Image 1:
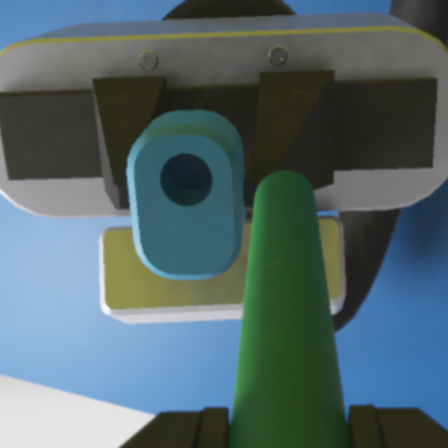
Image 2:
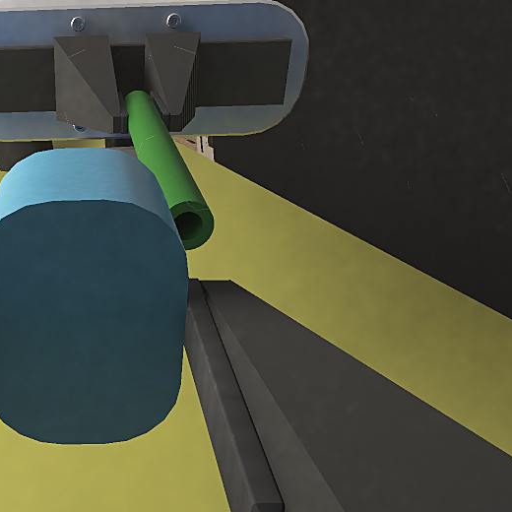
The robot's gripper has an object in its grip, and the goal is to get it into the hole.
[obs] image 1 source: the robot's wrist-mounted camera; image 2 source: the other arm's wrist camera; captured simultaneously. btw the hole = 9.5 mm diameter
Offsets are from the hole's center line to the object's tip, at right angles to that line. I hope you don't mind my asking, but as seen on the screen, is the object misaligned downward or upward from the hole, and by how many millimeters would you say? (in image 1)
Upward, 3 mm
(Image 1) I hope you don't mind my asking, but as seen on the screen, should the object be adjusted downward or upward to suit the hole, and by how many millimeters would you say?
Downward, 3 mm
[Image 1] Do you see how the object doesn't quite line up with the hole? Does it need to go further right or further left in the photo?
It needs to go further left.
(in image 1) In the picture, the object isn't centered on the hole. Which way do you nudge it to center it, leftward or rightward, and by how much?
Leftward, 17 mm
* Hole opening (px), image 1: (186, 180)
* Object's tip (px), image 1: (284, 200)
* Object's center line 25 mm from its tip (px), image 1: (285, 252)
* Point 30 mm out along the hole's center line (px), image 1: (166, 227)
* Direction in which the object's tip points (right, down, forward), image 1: [0.03, -0.46, 0.89]
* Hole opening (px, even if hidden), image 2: (85, 292)
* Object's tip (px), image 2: (187, 226)
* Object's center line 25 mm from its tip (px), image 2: (167, 178)
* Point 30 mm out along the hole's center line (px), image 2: (82, 207)
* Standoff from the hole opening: 27 mm
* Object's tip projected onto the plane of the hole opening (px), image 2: (221, 307)
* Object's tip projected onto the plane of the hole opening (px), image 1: (284, 162)
